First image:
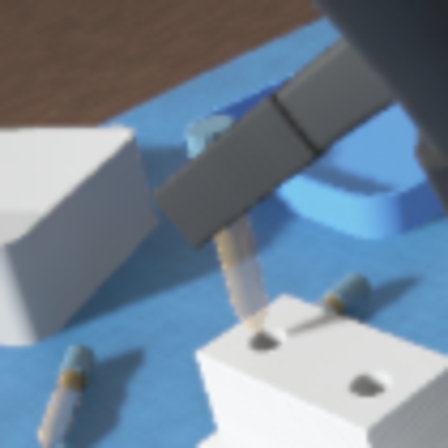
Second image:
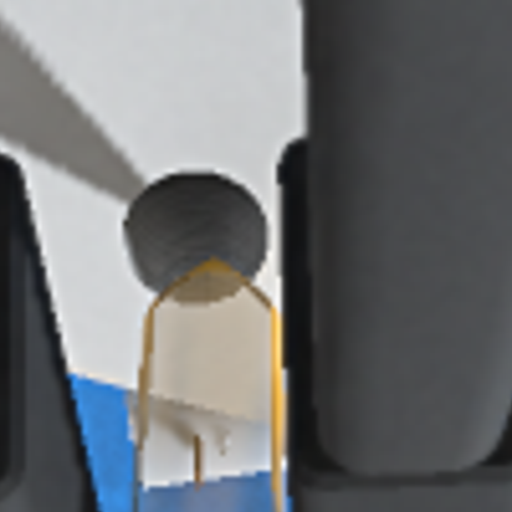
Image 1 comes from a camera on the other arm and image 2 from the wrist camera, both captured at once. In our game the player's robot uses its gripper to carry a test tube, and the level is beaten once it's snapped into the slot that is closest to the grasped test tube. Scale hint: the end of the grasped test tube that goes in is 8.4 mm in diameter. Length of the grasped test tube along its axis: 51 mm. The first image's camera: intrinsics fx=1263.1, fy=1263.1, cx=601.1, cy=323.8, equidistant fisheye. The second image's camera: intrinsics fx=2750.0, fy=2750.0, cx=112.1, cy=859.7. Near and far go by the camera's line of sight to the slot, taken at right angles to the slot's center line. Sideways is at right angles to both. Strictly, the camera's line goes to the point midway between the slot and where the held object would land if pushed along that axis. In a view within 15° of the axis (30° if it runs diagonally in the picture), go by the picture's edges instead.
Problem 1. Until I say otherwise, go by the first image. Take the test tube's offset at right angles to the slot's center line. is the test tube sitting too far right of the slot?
no

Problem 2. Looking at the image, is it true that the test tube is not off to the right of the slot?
Yes
